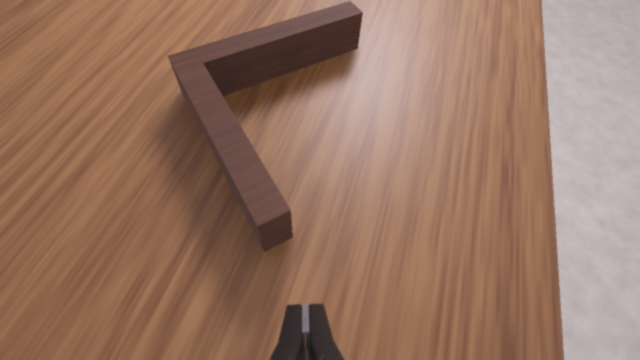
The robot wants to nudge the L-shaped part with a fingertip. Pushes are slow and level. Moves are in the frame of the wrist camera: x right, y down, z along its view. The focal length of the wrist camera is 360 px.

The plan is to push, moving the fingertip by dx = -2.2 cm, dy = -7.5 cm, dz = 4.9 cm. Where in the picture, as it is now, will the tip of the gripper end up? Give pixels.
(271, 158)

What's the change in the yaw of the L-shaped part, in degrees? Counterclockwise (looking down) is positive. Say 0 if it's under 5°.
0
